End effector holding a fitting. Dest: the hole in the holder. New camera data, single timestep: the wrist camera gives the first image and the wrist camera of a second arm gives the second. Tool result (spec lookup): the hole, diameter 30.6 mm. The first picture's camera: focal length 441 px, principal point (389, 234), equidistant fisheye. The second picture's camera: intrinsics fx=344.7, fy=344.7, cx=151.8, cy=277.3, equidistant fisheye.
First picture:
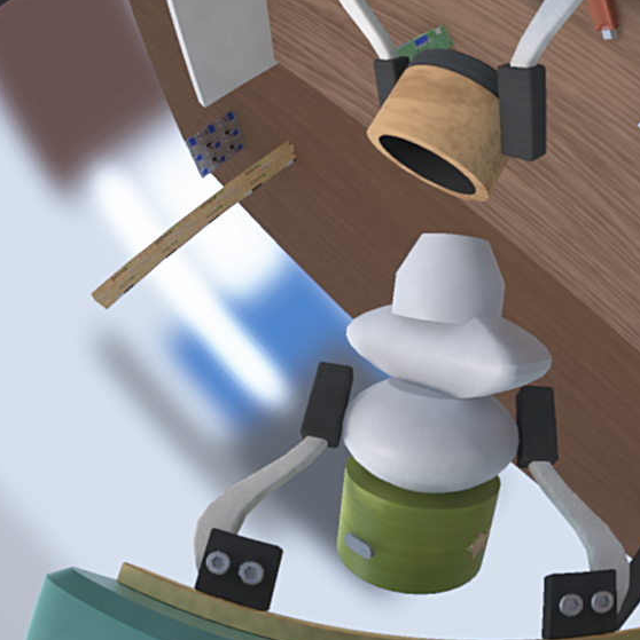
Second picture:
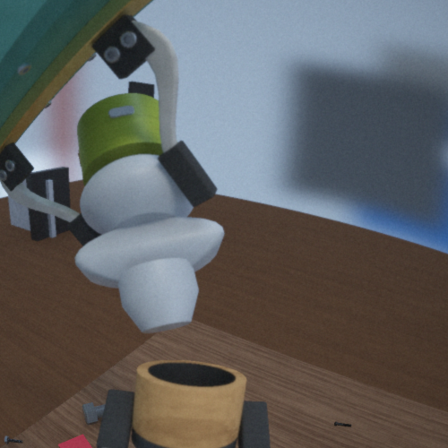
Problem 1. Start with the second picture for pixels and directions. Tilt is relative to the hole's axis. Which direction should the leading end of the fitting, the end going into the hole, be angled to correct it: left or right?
left
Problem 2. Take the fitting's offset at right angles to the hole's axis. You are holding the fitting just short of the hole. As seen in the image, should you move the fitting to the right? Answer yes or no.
Yes
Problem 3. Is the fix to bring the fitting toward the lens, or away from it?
Toward the lens, 13.2 mm.
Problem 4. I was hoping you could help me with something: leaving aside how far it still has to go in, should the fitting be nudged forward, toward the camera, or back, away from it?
forward
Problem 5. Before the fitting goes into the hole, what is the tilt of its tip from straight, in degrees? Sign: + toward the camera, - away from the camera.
+14.5°
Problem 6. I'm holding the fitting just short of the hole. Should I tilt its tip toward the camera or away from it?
Away from the camera.
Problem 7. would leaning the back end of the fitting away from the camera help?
no
